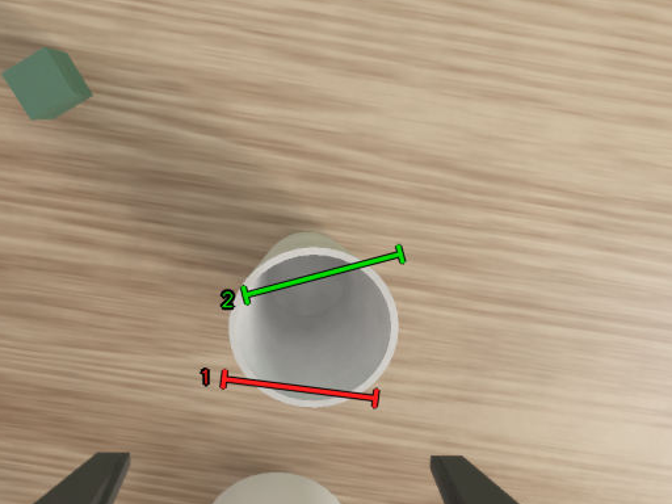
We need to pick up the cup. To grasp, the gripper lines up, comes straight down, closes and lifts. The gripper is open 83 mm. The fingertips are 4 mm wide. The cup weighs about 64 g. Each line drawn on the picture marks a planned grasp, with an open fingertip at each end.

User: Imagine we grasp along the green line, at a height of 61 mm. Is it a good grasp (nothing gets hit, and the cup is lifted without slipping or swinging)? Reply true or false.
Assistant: false
